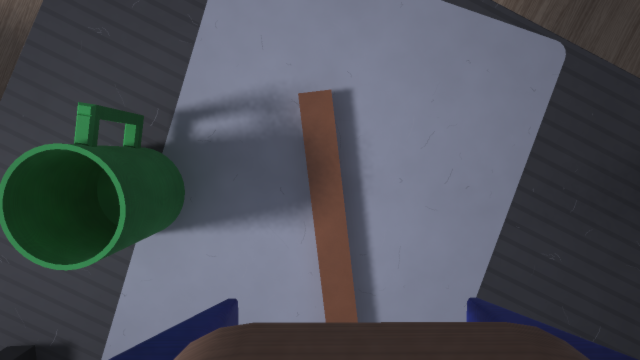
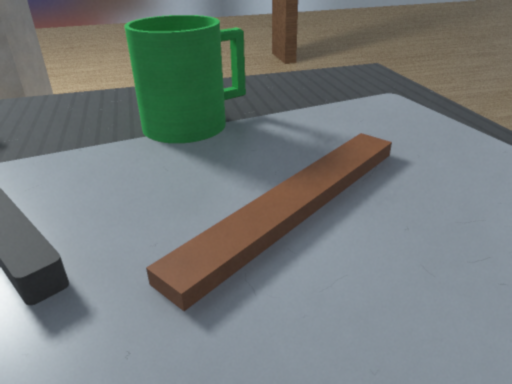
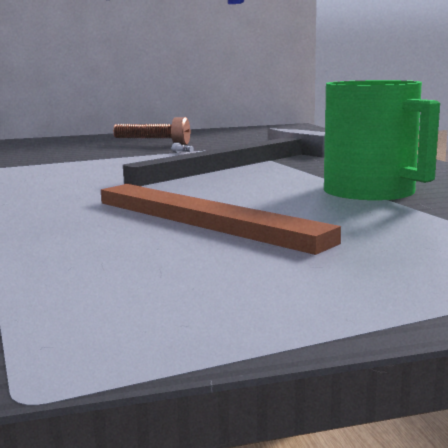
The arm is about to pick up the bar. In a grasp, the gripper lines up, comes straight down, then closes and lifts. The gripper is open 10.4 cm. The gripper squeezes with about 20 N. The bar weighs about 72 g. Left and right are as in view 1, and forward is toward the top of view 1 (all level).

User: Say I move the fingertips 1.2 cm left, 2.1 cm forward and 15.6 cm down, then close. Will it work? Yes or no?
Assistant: Yes

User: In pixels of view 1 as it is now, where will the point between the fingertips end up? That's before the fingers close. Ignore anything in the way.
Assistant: (322, 211)

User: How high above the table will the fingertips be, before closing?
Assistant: 0.3 cm
